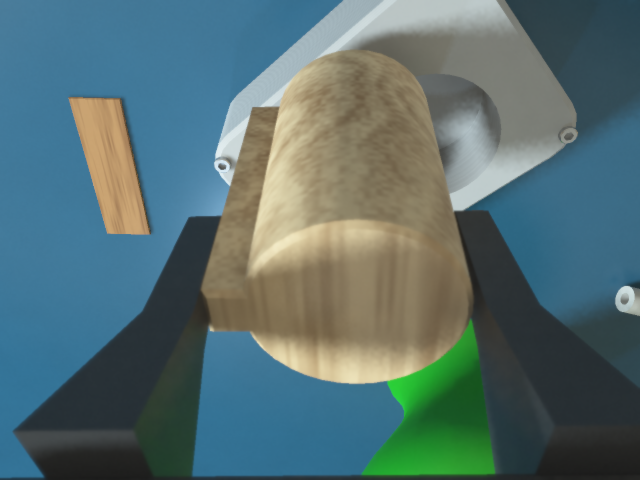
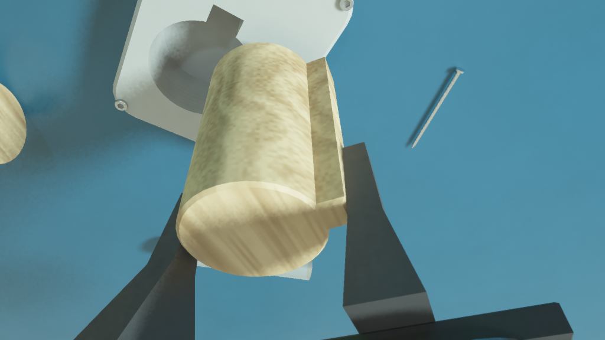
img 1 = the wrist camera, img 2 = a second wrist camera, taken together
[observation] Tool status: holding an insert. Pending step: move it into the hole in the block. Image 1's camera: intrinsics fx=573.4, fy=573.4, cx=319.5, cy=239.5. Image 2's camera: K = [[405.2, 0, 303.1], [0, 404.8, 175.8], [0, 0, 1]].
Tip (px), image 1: x=353, y=121
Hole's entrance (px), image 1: x=428, y=141
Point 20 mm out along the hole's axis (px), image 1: x=438, y=179
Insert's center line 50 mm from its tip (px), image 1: x=354, y=238
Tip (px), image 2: x=263, y=89
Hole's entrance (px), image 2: x=202, y=71
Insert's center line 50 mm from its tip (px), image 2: x=257, y=180
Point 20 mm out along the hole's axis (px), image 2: x=192, y=99
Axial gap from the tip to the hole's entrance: 8.5 mm
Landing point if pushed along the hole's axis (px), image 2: x=265, y=78
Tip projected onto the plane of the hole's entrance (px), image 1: x=352, y=106

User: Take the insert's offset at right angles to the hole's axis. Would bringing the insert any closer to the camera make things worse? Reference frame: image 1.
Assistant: Yes

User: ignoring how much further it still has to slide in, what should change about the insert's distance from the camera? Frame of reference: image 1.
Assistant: make it farther

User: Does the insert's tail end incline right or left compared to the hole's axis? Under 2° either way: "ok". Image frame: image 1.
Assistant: ok

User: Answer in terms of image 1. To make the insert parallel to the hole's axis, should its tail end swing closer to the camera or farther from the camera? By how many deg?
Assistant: Farther, 1.1°

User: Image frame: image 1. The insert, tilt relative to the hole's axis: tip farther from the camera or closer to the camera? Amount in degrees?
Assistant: Farther, 1.1°

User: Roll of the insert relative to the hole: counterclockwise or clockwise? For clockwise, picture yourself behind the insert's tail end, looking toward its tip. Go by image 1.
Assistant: Clockwise

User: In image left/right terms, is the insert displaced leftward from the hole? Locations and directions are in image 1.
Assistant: Yes
